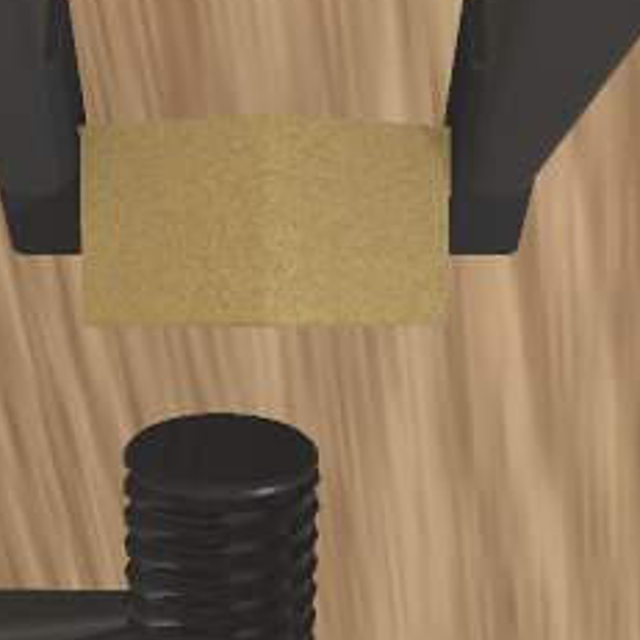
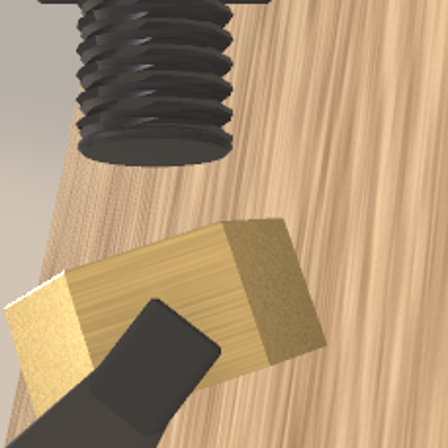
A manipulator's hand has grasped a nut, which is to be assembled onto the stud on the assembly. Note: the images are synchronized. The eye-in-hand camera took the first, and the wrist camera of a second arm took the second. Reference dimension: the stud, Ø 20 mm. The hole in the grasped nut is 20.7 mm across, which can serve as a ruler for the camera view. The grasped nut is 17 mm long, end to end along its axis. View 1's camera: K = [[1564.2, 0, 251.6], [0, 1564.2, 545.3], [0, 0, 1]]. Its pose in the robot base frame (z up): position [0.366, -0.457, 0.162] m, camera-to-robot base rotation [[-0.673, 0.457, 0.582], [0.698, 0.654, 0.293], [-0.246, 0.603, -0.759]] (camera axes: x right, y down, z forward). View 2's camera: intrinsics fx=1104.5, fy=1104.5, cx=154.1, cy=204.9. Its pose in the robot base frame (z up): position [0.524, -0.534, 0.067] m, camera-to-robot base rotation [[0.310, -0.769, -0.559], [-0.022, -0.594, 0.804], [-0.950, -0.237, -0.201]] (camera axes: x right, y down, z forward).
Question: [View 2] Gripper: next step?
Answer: Swing the nut's back end 18° to the left, pivoting on its leading end. Shift the nut 1.4 mm to the right and 4.0 mm nearer to the camera. Then guide it straight on.
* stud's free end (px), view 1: [221, 447]
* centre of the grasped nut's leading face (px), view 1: [264, 324]
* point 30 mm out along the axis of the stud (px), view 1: [222, 138]
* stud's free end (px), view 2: [154, 153]
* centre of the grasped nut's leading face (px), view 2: [144, 261]
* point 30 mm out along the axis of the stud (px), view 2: [155, 399]
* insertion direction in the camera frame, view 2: [0.00, -0.99, 0.15]
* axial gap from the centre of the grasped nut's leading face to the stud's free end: 13.1 mm
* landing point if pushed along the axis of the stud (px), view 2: [144, 159]
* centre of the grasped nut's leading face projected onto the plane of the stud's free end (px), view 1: [262, 453]
